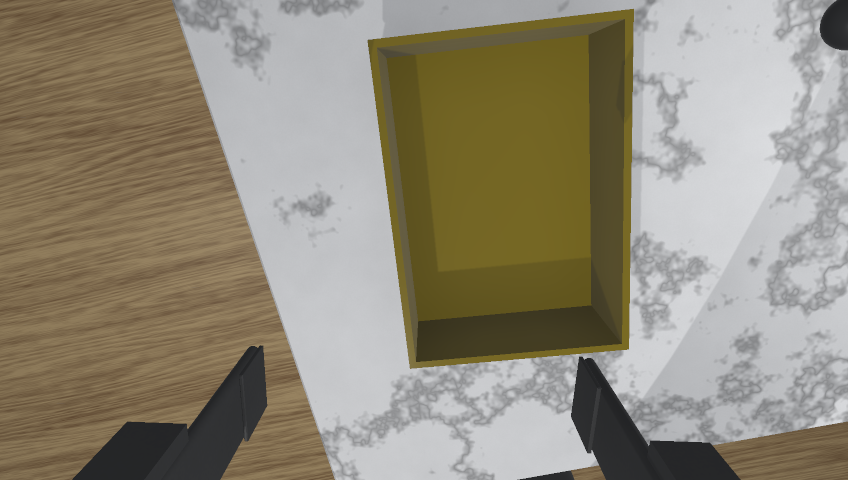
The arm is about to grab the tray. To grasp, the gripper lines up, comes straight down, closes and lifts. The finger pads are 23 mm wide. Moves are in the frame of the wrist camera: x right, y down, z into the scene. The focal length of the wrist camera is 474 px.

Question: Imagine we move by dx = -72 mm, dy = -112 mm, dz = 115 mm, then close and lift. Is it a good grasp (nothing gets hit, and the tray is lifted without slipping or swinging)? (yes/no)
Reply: no
